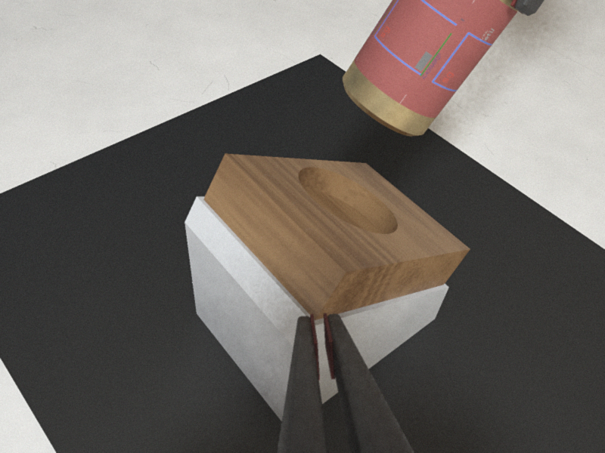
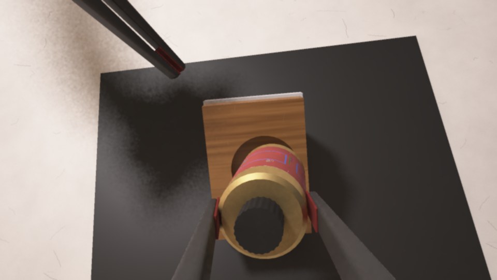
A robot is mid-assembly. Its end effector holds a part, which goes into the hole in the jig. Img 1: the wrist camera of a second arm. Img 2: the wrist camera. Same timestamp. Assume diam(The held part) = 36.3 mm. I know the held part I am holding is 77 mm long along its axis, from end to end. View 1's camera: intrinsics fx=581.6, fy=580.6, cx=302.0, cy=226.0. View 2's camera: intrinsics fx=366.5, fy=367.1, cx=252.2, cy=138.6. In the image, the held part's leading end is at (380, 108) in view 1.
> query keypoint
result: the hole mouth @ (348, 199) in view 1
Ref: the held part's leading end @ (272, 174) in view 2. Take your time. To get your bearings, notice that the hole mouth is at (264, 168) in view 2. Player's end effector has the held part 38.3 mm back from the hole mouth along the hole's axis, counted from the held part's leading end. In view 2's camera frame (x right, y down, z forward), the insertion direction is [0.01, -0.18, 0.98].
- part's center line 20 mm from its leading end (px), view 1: (413, 62)
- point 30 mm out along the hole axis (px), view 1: (386, 135)
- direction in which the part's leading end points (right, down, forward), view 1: [-0.51, 0.71, 0.48]
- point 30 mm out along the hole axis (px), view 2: (265, 181)
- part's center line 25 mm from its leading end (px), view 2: (269, 187)
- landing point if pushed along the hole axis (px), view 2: (270, 159)
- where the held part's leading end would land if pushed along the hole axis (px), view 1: (331, 192)
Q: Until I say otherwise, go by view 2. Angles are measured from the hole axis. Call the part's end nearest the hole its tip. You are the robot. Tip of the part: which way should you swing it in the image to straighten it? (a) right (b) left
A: b
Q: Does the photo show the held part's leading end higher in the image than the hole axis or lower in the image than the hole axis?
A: higher
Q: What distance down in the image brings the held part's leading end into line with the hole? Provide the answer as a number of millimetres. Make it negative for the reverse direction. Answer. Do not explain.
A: 6.9
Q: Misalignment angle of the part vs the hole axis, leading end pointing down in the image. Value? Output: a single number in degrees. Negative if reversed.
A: 0.3
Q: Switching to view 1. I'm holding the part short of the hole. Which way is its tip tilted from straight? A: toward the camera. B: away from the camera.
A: B
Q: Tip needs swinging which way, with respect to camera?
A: Toward the camera.
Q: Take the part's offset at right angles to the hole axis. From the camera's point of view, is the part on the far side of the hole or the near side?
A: The near side
